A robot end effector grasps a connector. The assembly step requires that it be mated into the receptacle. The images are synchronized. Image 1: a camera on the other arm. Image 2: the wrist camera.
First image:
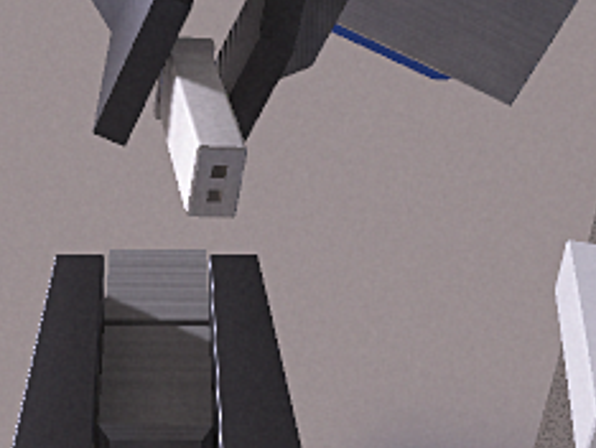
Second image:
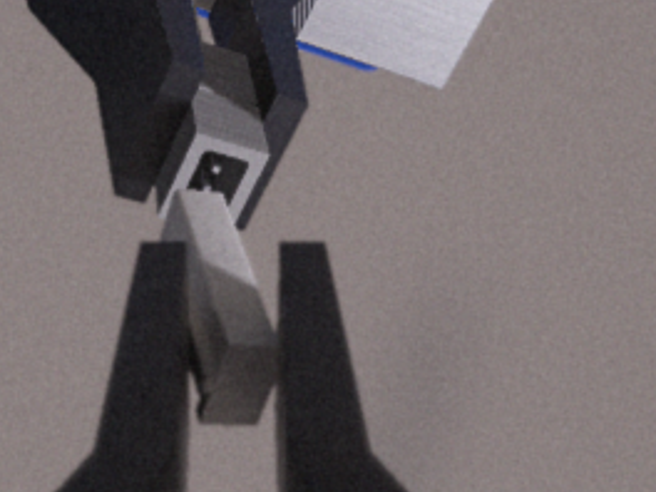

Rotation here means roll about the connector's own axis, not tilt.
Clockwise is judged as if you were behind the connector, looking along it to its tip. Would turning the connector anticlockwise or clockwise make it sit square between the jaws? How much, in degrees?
Anticlockwise, 16°
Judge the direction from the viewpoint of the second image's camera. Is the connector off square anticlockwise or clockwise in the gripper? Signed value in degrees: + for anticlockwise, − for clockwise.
-16
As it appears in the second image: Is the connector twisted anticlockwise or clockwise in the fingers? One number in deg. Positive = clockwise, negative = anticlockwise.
16
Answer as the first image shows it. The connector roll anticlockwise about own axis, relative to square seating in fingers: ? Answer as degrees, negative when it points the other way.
16
